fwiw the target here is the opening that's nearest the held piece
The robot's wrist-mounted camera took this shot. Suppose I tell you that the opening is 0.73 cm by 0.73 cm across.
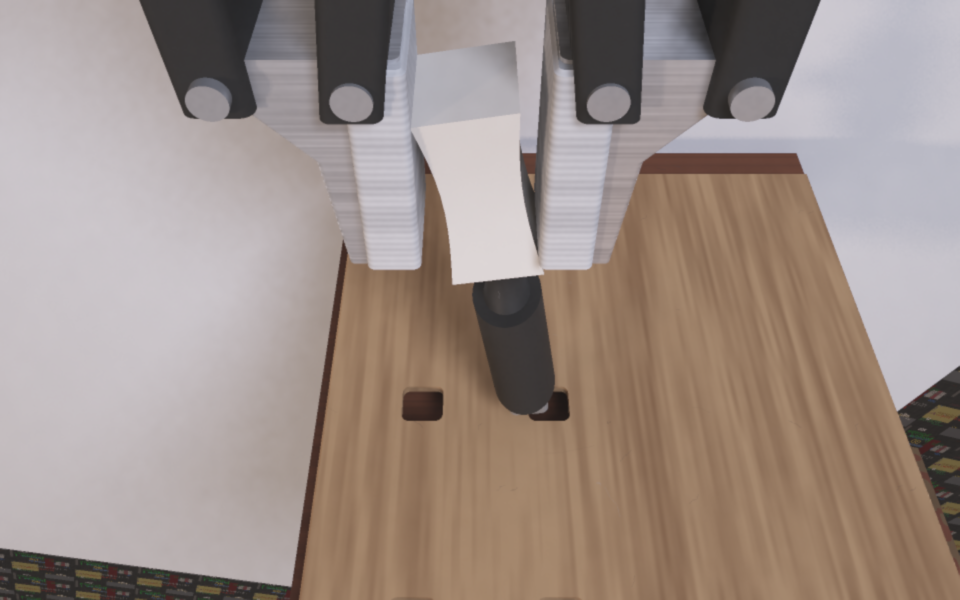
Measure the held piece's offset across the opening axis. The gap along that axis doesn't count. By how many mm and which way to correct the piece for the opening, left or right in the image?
3.6 mm right
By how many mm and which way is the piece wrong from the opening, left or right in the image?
3.6 mm left
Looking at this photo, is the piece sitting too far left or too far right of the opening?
It's sitting too far left.
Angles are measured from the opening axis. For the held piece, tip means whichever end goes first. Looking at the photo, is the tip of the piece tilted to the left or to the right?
To the right.
